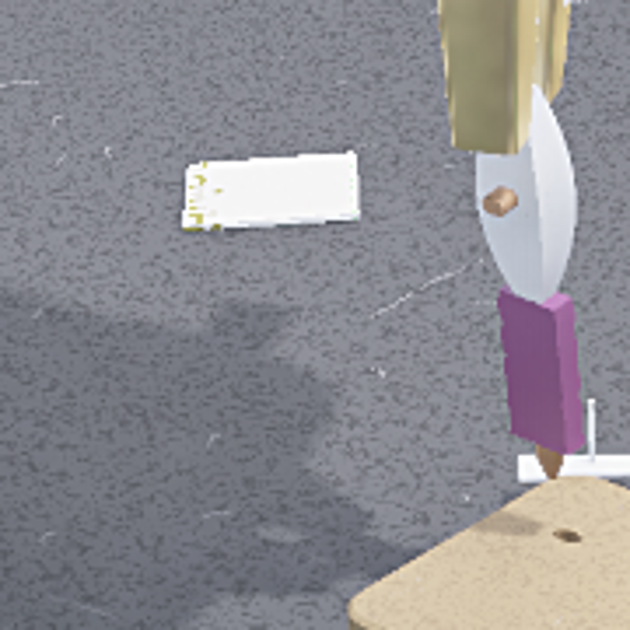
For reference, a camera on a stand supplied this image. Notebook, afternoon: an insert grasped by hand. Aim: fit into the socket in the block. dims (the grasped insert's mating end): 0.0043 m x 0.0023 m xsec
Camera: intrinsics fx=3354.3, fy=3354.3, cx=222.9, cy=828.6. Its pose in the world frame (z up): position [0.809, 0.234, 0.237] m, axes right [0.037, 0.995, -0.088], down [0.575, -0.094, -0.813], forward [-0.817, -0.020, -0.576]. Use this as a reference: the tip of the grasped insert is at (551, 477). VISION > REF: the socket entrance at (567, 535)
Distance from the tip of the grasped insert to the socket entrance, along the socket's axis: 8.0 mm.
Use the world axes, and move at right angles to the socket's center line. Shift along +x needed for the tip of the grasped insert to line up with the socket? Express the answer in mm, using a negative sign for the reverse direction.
1.9
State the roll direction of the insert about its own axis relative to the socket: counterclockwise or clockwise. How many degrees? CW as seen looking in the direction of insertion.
Hard to tell from this view: probably between 8° clockwise and 42° counterclockwise. A closer look or another angle would help.
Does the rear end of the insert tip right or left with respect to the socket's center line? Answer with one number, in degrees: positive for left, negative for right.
2
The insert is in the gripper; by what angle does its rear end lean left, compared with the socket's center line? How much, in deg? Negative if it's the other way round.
2
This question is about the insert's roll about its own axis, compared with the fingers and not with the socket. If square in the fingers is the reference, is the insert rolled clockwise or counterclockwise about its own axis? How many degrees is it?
Unclear from this view: probably between 54° clockwise and 4° clockwise. I'd look again from closer, or from another side.
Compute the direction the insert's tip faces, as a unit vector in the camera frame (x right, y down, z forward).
[0.14, 0.73, 0.67]
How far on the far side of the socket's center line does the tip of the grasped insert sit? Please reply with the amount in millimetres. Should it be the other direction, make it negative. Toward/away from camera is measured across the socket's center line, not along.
1.7
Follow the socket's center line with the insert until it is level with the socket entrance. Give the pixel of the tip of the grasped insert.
(553, 529)
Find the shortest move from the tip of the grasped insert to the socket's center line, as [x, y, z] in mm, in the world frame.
[1.9, 1.7, 0.0]
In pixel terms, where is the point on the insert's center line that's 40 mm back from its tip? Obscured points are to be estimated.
(527, 216)
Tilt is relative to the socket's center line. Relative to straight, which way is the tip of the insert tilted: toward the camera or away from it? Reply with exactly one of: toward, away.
away
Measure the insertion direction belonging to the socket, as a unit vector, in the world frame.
[0.00, 0.00, -1.00]
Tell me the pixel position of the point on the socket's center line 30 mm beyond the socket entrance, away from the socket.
(561, 332)
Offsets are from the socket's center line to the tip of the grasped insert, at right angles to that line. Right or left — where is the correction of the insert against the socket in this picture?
Right
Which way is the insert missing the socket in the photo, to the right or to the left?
It's missing it to the left.
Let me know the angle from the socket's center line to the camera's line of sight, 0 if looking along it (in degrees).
59°
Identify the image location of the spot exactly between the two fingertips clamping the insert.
(507, 123)
